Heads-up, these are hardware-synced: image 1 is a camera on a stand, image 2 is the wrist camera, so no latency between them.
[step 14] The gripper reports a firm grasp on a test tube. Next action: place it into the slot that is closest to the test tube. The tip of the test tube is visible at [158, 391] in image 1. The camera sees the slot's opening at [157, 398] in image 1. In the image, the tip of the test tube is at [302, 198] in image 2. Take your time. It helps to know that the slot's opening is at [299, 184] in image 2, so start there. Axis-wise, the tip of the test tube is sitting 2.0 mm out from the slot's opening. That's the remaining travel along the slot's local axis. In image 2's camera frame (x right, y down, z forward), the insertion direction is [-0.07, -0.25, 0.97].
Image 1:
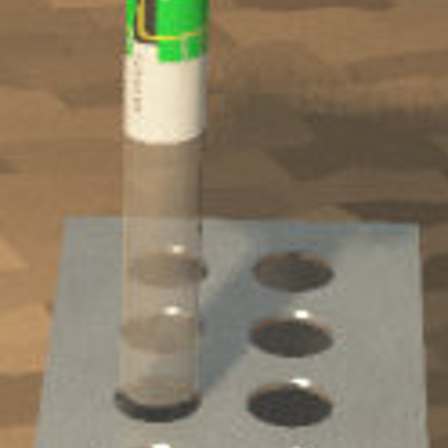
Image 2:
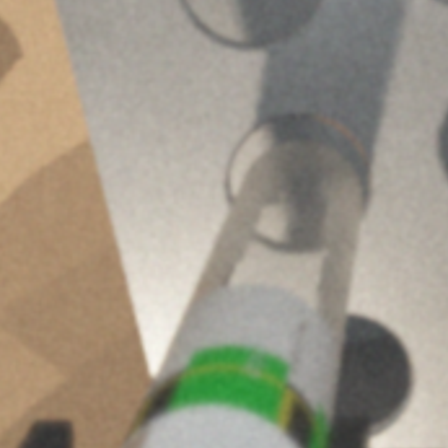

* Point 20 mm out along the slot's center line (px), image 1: [162, 301]
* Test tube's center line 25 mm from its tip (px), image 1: [161, 264]
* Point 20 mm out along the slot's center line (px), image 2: [290, 246]
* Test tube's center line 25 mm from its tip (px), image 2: [281, 267]
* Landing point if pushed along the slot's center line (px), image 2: [302, 192]
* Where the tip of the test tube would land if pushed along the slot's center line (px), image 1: [158, 401]

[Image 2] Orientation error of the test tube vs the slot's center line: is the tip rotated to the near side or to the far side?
Far side

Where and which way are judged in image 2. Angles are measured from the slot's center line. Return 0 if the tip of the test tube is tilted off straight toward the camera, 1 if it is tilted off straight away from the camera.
1

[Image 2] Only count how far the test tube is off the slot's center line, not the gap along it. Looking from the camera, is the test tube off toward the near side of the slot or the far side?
Far side

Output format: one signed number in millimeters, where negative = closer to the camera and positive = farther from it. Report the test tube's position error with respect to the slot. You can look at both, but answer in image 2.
0.9

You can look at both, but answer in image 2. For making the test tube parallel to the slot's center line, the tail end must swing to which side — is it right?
Yes

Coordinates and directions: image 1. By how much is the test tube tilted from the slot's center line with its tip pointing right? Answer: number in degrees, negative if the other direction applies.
1
